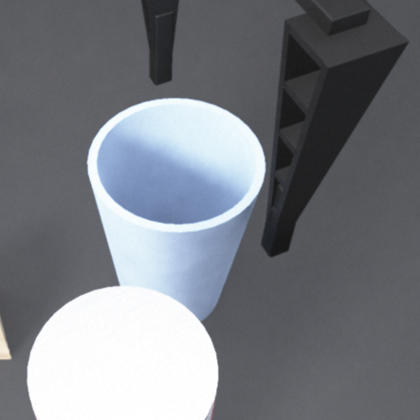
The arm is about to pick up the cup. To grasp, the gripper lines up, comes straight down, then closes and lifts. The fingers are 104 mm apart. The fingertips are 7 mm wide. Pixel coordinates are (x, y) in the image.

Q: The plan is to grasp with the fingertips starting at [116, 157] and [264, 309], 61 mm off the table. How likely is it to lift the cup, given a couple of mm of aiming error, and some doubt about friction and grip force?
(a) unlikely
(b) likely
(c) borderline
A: b
